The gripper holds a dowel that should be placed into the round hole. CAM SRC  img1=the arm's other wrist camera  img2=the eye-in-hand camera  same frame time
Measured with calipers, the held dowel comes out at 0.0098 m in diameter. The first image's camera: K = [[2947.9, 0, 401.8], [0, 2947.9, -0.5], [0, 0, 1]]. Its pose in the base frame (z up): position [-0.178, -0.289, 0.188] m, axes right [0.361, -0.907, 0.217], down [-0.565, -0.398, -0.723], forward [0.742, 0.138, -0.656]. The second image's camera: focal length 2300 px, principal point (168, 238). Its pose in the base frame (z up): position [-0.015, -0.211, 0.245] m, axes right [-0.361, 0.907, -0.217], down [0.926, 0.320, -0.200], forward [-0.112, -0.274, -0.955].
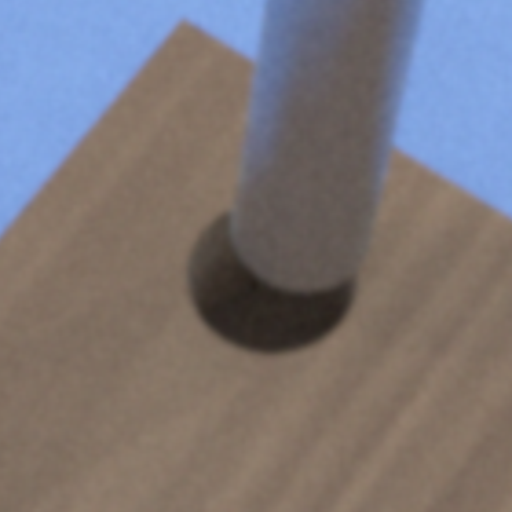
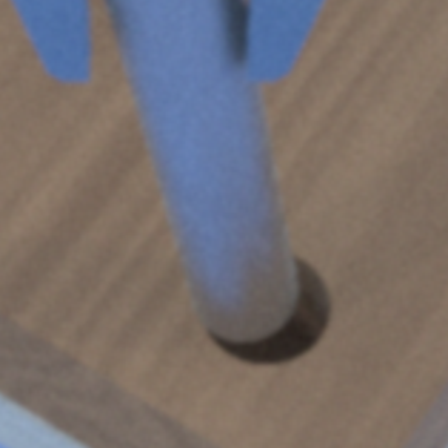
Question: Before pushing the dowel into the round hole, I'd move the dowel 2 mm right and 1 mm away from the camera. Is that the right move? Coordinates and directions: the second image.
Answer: Not yet. Tilt the dowel's tail end 5 degrees right and 4 degrees away from the camera, pivoting on its tip. Then make that move, and slide it straight in.
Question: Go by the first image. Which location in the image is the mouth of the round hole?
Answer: (272, 275)
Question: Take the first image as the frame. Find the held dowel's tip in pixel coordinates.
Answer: (301, 229)
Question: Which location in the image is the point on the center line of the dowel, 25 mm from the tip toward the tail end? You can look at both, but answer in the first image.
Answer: (339, 29)
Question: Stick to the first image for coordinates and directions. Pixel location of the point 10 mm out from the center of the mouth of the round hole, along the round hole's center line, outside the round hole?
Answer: (271, 211)
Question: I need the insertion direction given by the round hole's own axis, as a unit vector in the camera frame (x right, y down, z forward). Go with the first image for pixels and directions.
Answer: [-0.03, 0.51, 0.86]
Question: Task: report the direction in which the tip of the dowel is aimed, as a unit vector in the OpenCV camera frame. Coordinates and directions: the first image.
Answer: [-0.12, 0.57, 0.81]
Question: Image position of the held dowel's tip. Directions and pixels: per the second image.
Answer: (244, 291)
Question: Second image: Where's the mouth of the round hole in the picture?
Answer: (265, 306)
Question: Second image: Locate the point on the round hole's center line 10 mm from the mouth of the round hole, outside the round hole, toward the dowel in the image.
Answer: (266, 256)
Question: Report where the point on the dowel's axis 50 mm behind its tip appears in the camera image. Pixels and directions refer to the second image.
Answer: (180, 18)
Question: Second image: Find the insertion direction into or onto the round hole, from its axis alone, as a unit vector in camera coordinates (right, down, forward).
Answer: [0.03, 0.48, 0.88]
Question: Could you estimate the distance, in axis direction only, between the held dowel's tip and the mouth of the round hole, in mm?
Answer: 5 mm
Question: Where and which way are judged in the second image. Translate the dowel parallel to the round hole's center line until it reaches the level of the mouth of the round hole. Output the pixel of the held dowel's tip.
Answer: (244, 316)
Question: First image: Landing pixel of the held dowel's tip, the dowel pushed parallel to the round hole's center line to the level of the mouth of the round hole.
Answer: (301, 261)
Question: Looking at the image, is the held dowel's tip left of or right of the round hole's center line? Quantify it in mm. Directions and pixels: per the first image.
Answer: Right, 2 mm
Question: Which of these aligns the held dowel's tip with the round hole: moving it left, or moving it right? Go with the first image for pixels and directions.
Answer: Left
